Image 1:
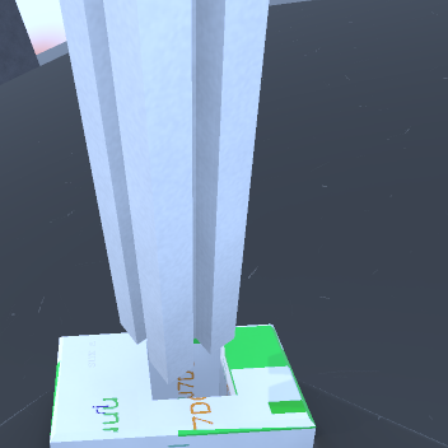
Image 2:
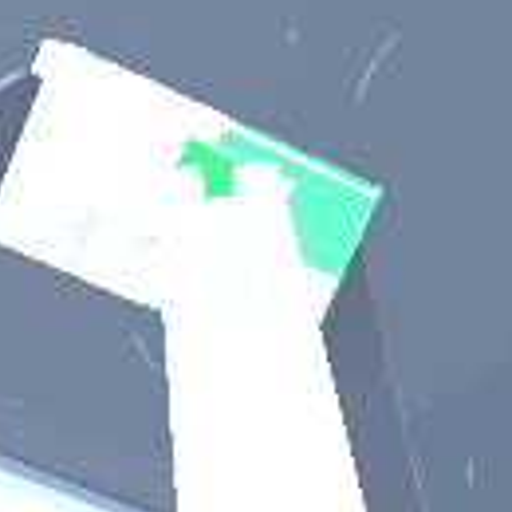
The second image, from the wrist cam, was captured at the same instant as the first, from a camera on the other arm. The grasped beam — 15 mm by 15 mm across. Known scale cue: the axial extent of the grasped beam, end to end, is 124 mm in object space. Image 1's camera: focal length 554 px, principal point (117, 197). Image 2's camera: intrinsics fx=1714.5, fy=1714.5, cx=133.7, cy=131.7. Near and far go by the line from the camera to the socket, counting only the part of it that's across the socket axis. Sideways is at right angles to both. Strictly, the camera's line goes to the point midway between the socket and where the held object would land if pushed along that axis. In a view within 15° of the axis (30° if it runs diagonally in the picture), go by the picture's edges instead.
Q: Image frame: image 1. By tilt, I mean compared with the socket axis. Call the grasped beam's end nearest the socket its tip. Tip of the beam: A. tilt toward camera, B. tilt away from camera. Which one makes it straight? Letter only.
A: A
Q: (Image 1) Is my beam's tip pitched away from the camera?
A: Yes.
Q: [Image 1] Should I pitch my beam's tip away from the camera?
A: No.
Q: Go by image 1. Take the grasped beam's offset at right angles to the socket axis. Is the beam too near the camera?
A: Yes
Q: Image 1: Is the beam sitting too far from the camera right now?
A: No
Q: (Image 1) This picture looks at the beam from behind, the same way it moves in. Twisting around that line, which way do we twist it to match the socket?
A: Clockwise.
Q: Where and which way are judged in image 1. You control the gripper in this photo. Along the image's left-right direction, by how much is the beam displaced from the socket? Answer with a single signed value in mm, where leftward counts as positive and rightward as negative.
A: +2.4 mm
